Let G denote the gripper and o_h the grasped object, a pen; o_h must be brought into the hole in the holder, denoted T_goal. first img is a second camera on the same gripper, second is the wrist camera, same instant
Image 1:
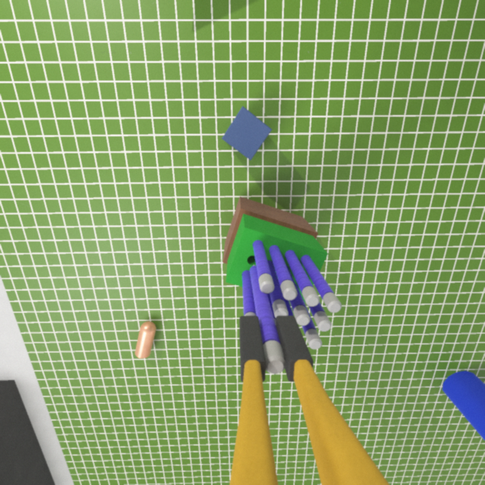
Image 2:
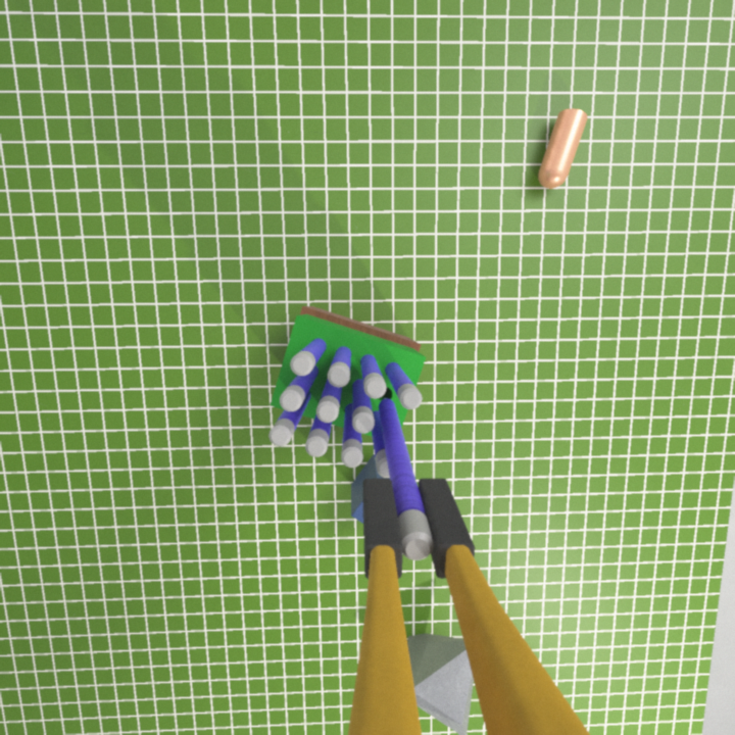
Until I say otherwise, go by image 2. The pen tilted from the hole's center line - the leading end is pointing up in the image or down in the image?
Up
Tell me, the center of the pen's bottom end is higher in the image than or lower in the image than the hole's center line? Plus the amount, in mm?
0 mm
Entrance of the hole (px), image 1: [252, 260]
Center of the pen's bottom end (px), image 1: [253, 265]
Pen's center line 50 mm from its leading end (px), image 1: [260, 296]
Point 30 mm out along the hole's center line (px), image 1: [254, 279]
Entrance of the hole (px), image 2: [384, 394]
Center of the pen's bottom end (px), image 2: [384, 398]
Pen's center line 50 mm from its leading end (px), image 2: [395, 444]
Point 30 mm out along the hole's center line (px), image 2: [390, 410]
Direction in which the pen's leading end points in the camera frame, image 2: [-0.03, -0.24, 0.97]
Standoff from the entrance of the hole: 9 mm
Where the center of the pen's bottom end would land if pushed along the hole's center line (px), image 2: [383, 394]
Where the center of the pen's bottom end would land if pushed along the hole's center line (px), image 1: [253, 260]
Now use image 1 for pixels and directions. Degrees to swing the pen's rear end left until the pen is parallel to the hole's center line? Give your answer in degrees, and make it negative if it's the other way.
1
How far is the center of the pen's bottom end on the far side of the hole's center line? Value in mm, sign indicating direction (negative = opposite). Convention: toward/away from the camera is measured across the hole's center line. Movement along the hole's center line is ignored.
0
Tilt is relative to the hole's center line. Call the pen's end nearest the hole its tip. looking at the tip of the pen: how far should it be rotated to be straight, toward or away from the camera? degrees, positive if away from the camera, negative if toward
-5°
